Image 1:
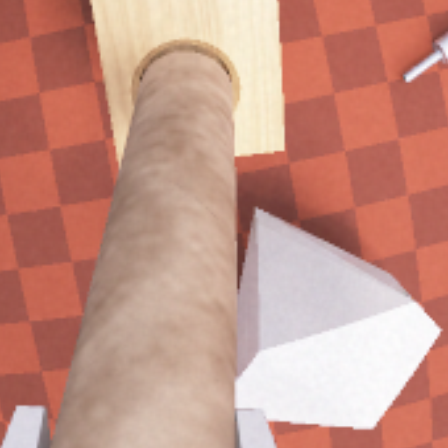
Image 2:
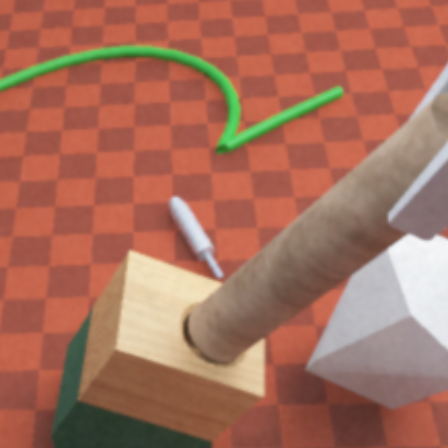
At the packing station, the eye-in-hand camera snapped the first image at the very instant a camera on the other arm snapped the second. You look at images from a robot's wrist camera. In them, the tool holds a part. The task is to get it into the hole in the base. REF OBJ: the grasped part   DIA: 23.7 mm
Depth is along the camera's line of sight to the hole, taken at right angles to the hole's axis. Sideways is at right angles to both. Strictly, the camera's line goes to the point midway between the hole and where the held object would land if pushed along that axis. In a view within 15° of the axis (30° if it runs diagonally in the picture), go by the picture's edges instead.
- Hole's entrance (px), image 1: [185, 91]
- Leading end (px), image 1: [185, 94]
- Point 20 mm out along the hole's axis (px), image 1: [187, 127]
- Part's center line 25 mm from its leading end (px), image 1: [180, 149]
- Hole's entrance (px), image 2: [214, 333]
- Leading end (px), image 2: [216, 331]
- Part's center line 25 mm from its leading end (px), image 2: [256, 300]
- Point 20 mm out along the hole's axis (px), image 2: [241, 303]
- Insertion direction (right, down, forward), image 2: [-0.37, 0.52, 0.77]
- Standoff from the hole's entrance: 1.5 mm
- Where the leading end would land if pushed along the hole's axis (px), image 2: [214, 333]
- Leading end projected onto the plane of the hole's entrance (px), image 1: [185, 91]
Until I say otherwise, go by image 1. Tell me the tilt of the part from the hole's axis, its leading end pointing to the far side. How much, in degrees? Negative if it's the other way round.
-5
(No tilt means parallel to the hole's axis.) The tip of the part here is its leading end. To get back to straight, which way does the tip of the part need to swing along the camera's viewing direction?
Away from the camera
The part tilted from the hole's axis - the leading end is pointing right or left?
Right
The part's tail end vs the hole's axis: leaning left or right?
Left
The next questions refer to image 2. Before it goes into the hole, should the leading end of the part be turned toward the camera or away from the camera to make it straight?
toward
